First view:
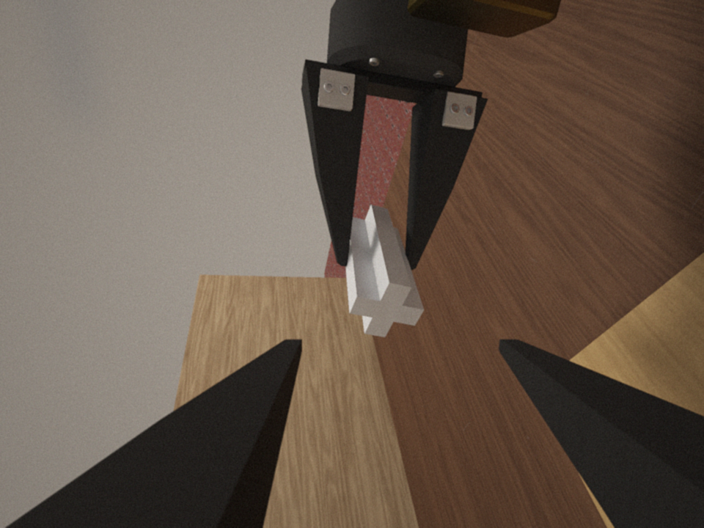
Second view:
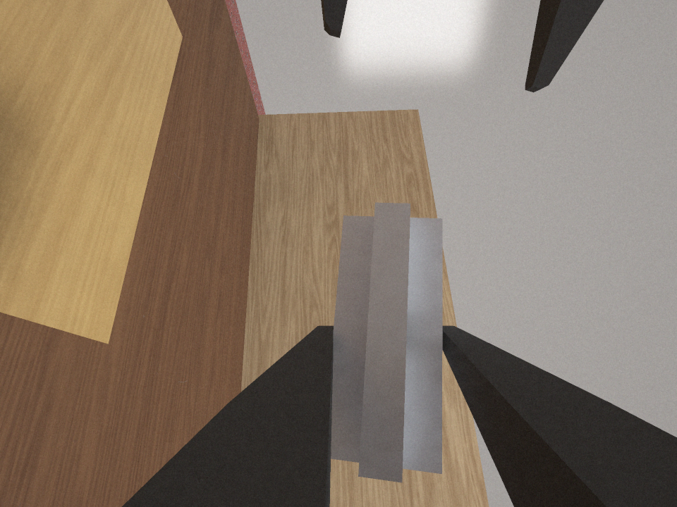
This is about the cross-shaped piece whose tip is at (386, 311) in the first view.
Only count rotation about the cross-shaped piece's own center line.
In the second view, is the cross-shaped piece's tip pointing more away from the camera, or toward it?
away
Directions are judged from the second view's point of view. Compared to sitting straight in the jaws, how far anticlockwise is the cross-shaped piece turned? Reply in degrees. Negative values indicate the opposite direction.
+7.4
